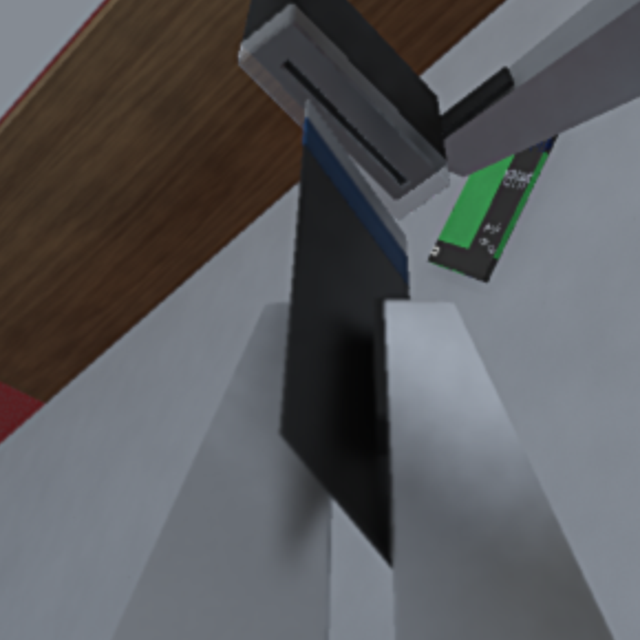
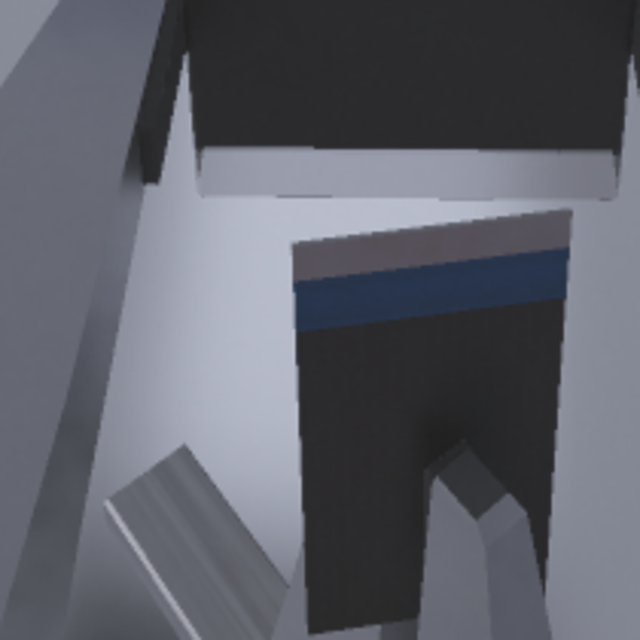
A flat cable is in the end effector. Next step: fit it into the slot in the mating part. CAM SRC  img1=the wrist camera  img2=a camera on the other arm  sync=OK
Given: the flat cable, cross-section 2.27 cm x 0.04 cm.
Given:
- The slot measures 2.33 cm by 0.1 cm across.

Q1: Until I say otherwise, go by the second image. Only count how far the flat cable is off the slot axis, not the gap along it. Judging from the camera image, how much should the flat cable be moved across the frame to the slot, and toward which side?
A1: 2.1 mm toward the left
